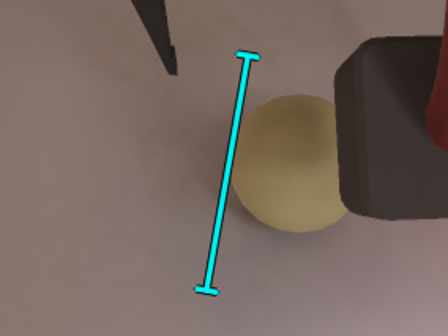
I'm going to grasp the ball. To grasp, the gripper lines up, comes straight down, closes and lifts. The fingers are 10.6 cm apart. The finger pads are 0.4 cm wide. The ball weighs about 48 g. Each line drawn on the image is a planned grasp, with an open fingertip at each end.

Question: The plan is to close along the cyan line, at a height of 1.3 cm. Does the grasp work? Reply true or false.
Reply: false
